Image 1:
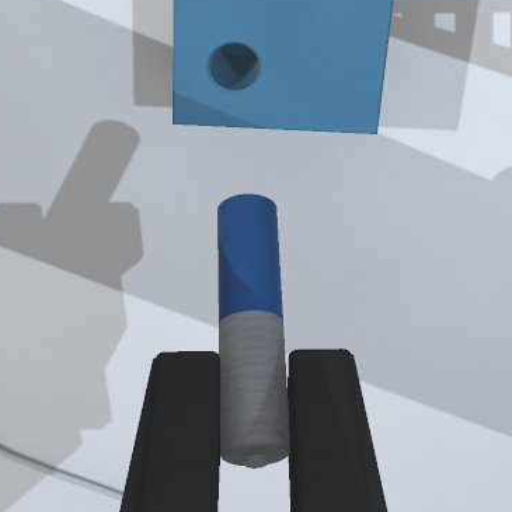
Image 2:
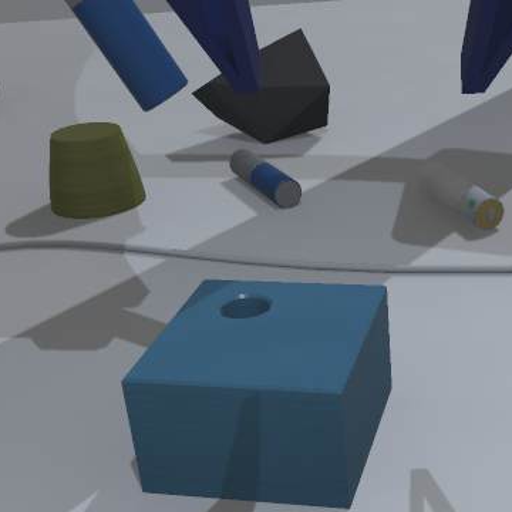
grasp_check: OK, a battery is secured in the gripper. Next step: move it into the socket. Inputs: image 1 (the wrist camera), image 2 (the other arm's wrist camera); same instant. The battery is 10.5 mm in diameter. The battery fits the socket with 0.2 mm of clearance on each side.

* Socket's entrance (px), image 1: [234, 68]
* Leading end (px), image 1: [247, 208]
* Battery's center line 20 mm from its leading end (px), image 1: [250, 310]
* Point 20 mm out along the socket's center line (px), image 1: [232, 103]
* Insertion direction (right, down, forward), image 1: [-0.08, -0.46, 0.89]
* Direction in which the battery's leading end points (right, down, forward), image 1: [-0.08, -0.83, 0.56]
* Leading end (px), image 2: [167, 97]
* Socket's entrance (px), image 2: [244, 305]
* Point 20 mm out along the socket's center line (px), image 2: [233, 218]
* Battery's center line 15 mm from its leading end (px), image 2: [119, 29]
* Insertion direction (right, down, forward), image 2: [0.05, 0.88, 0.47]
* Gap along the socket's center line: 46.0 mm
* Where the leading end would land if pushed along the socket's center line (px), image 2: [198, 311]
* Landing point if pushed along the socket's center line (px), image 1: [248, 108]
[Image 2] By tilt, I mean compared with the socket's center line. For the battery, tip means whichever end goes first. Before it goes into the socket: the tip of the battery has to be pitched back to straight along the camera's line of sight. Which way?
Away from the lens
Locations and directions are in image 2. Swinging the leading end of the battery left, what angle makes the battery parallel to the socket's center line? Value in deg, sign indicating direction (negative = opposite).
28
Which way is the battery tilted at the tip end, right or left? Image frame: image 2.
Right
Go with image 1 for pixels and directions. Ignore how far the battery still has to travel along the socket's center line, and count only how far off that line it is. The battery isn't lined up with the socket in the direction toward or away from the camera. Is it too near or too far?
Too far
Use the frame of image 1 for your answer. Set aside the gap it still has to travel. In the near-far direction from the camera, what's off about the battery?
It's too far from the camera.
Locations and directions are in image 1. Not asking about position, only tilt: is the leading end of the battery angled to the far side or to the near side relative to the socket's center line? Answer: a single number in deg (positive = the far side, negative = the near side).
-29
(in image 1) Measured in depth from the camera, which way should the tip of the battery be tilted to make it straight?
Away from the camera
